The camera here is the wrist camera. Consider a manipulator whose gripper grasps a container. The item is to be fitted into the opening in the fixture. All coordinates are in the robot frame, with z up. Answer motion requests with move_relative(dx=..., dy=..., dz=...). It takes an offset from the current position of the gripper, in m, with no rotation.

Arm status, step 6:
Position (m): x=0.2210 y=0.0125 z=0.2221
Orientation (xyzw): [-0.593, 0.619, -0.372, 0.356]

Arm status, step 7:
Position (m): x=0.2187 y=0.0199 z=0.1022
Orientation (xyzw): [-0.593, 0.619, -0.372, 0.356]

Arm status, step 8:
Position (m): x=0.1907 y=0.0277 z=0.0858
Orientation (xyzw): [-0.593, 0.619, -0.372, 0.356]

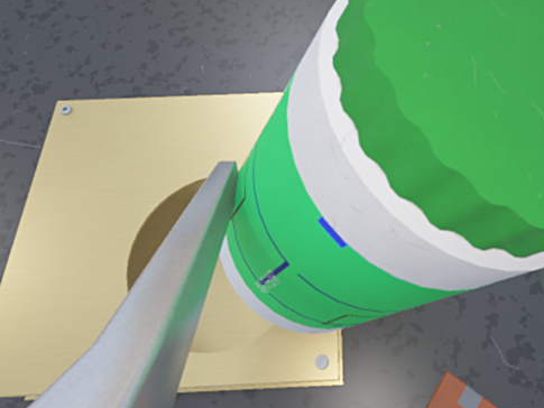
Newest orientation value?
[-0.593, 0.619, -0.372, 0.356]

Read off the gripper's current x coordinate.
0.1907 m

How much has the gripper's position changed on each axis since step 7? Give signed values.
x=-0.0280 y=0.0078 z=-0.0164
